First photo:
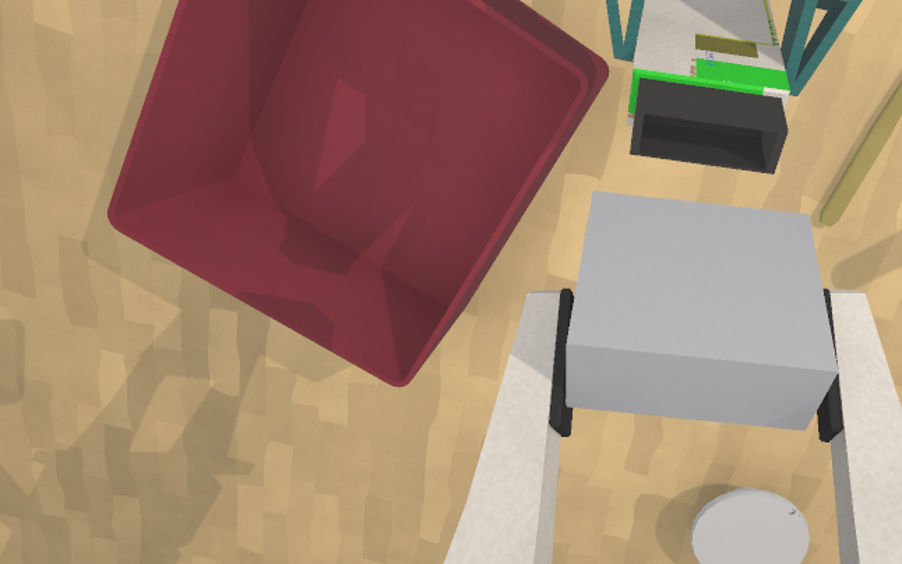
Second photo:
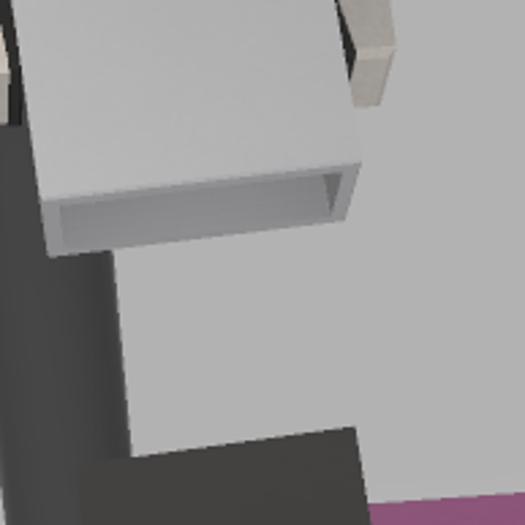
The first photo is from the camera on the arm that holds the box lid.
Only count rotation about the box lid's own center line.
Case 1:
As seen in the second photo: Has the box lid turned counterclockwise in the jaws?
Yes
